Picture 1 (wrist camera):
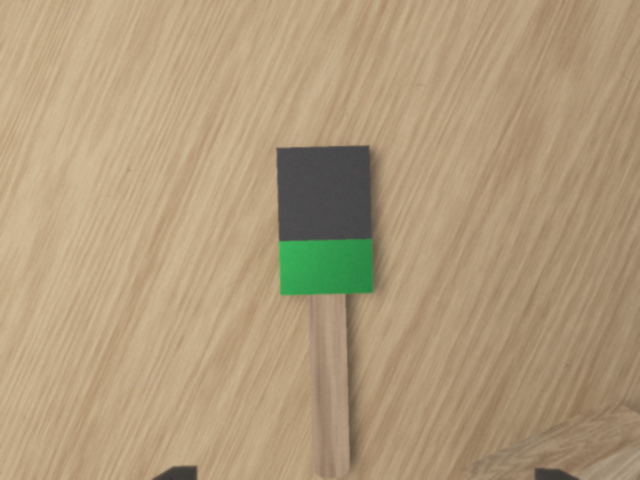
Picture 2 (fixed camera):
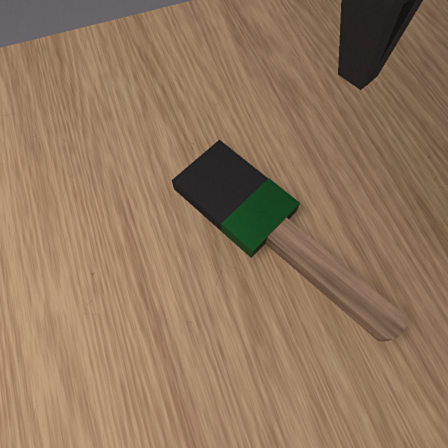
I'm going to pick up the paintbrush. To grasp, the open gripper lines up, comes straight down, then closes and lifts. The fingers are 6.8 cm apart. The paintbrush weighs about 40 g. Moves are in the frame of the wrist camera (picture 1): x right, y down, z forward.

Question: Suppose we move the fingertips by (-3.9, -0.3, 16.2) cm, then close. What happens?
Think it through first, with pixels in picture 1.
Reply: Open fingertips: (191, 330) and (327, 331)
Their height above the table: 0.3 cm
Way in: a finger hits the paintbrush at (328, 329).
Answer: A finger hits the paintbrush on the way in.
